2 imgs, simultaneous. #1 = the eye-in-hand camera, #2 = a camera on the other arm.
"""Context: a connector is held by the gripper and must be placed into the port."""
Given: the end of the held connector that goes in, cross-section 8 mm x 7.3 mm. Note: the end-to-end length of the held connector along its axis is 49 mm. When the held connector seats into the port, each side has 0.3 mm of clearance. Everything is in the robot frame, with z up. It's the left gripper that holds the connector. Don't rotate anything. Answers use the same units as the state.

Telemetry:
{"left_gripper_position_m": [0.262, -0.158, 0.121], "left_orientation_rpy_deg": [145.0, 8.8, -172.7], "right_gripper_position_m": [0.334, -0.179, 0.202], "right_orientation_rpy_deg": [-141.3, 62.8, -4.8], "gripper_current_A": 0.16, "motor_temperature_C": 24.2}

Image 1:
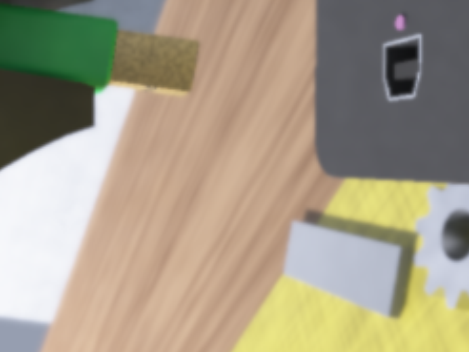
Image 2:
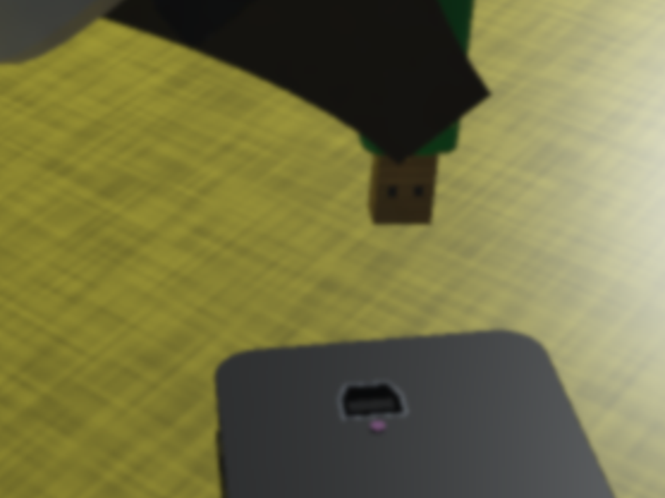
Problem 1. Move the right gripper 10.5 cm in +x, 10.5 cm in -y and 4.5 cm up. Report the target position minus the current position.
[0.105, -0.105, 0.045]
